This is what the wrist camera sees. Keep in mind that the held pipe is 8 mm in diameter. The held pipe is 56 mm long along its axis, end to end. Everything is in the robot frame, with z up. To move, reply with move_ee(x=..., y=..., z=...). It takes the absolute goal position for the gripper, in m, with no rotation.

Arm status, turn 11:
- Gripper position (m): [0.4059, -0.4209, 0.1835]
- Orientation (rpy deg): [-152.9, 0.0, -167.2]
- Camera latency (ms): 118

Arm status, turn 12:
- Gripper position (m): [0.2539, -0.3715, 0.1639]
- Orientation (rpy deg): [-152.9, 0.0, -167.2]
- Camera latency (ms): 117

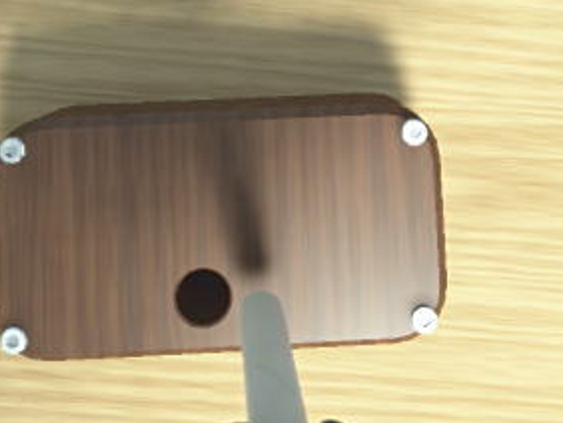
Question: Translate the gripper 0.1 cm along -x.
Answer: move_ee(x=0.2529, y=-0.3715, z=0.1639)

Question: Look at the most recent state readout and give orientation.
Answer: [-152.9, 0.0, -167.2]
